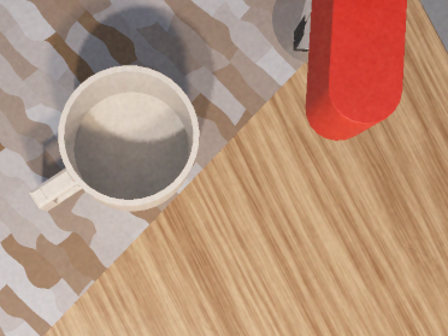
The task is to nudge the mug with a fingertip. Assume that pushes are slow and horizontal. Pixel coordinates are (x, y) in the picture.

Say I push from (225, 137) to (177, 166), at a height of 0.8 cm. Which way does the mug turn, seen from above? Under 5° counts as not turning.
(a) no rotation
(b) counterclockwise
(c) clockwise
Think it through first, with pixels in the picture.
In the picture, it goes mostly left.
The center of mass is at (123, 148). Projected to the push's height, it's at (124, 152).
The push's line passes below the center of mass.
Pushing left, below the center of mass, turns it clockwise.
Answer: c
